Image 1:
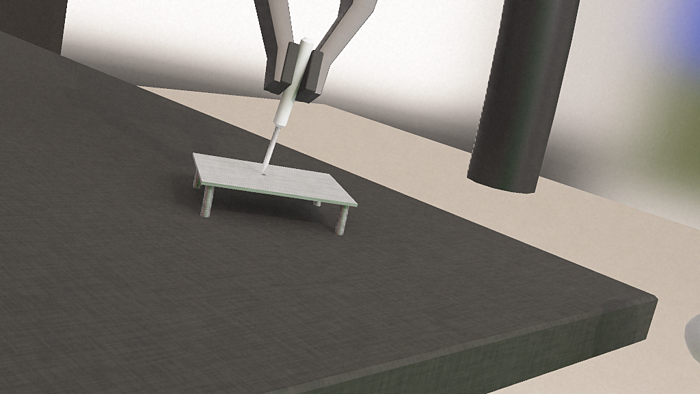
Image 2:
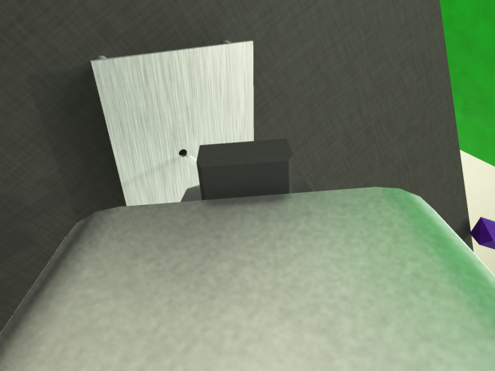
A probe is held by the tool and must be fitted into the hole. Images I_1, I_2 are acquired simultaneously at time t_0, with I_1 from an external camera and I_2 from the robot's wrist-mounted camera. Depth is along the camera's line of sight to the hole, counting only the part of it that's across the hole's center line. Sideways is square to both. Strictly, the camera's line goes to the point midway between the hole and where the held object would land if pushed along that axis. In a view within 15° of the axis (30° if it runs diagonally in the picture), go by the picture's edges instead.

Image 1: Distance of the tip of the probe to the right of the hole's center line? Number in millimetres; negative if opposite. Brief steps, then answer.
Leading end at (262, 171), hole at (263, 174)
Gap along the axis ≈ 1.9 mm
Pushed straight in, it lands at (262, 174)
Its miss has a component of 0.9 px to the left
Scale that way ≈ 1.69 px/mm
Offset = 0.9 / 1.69 = 0.5 mm
Final answer: -0.5
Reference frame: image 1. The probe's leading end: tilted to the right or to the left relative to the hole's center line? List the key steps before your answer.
Leading end at (262, 171)
50 mm back along its center line: (289, 92)
If it were straight, that would be at (278, 88)
The difference has a component of 11.5 px to the right
At about 1.74 px/mm, that's 11.5 / 1.74 = 6.6 mm
Its back end leans asin(6.6 / 50) = 8° that way, so its leading end points to the left
Final answer: left
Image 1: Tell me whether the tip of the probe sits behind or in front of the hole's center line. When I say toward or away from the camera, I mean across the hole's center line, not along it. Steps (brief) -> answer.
Image 1: leading end at (262, 171), hole at (263, 174)
Image 2: leading end at (186, 155), hole at (183, 153)
Let g be the gap along the axis, d the offset away from image 1's camera, and s the offset to the right in image 1
s ≈ -0.5 mm
In image 1 it looks 1.7 mm out along the axis: 0.98 g + 0.21 d = 1.7
In image 2 it looks 0.5 mm across the axis (right is positive): -0.82 d + 0.58 s = 0.5
Solving: g = 1.9 mm, d = -1.0 mm
Final answer: in front
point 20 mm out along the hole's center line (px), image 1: (269, 142)
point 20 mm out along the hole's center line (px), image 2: (196, 171)
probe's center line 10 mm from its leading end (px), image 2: (194, 162)
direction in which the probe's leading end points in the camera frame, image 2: [-0.52, -0.37, 0.77]
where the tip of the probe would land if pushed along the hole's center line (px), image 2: (184, 153)
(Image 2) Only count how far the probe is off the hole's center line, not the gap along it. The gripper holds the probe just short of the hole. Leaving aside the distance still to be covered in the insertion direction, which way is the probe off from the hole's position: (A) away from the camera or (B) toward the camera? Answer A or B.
A
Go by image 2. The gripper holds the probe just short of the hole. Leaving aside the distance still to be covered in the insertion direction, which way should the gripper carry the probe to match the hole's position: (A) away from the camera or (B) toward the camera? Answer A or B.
B
